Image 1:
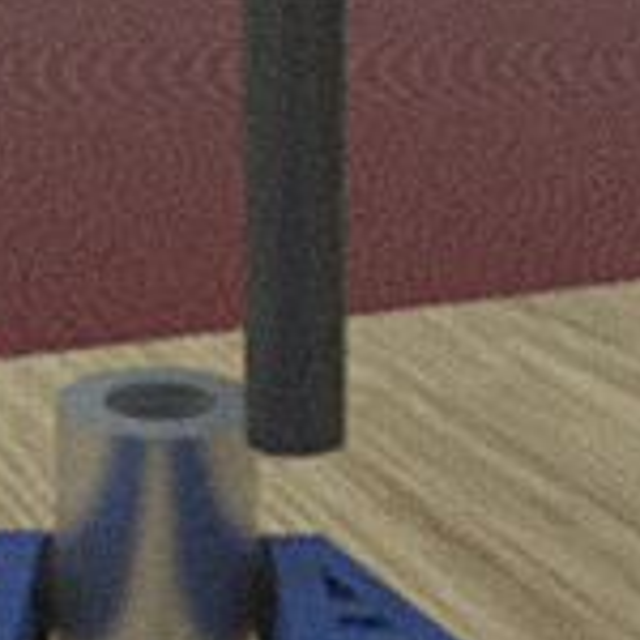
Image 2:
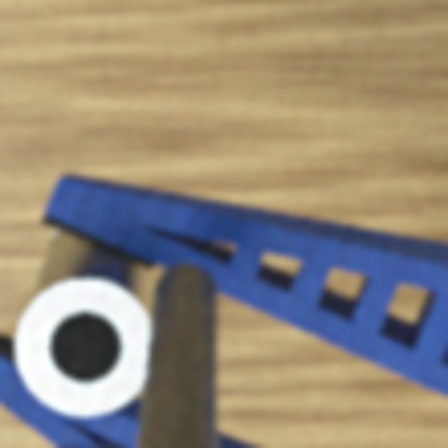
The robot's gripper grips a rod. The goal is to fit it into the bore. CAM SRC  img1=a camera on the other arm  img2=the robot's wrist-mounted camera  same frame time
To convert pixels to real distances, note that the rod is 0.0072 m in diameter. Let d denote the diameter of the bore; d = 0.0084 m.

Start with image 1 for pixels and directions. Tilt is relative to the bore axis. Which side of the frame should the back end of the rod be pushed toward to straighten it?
Right
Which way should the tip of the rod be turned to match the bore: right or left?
Left
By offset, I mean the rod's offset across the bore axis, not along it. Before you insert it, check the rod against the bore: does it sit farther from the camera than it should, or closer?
Closer
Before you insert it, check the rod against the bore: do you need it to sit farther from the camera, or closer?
Farther
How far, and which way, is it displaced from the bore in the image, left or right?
9.9 mm right
